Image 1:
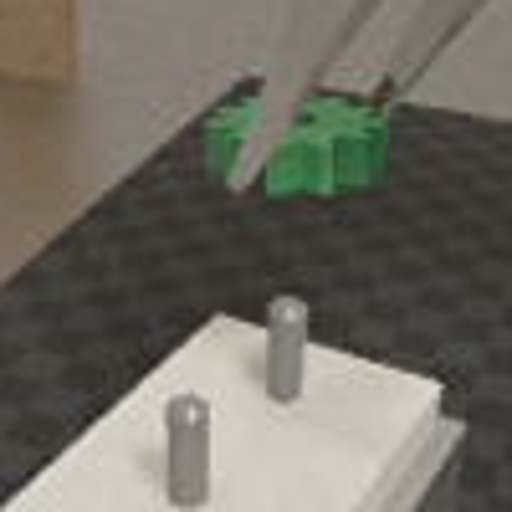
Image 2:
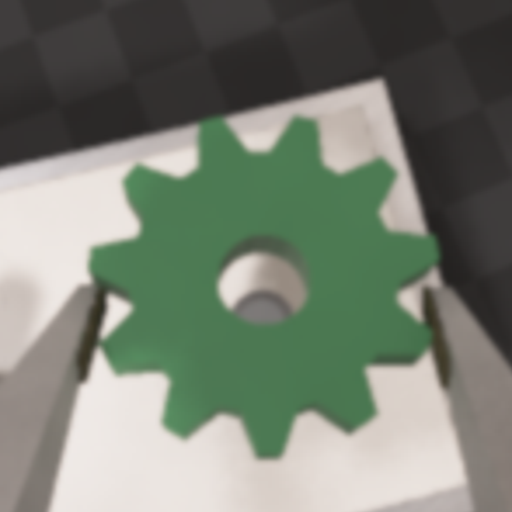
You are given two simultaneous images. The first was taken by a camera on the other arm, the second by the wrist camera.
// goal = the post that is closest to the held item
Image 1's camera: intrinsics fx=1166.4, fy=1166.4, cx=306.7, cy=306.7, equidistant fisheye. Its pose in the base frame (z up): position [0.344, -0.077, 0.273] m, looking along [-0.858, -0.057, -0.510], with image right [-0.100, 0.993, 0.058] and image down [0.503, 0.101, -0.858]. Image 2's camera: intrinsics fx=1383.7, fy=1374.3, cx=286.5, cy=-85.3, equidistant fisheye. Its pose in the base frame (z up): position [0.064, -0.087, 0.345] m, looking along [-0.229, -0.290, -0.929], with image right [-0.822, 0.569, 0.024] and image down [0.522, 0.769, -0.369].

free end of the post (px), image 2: (261, 320)
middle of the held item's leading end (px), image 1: (296, 163)

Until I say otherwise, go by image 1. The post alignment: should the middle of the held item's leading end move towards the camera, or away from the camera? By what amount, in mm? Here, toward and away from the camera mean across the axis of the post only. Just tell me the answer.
away, 0.3 mm
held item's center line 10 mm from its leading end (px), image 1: (296, 129)
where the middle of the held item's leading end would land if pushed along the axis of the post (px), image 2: (259, 320)
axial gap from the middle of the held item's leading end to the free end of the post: 44.7 mm
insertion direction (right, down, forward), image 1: [-0.06, 0.86, 0.51]
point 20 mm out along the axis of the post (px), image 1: (292, 243)
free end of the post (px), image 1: (288, 303)
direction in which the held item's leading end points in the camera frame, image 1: [-0.02, 0.89, 0.45]
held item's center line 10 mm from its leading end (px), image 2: (263, 283)

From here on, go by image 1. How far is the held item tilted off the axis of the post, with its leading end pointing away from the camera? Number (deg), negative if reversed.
-4

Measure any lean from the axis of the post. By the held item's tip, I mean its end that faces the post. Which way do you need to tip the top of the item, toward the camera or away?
toward
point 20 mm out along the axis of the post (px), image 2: (262, 310)
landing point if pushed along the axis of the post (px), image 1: (287, 304)
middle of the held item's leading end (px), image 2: (261, 295)

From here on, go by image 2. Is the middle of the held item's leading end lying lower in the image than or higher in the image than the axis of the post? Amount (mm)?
0.0 mm

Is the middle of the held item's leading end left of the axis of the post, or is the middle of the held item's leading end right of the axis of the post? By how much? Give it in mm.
left, 0.4 mm

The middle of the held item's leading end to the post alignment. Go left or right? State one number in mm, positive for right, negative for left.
0.4
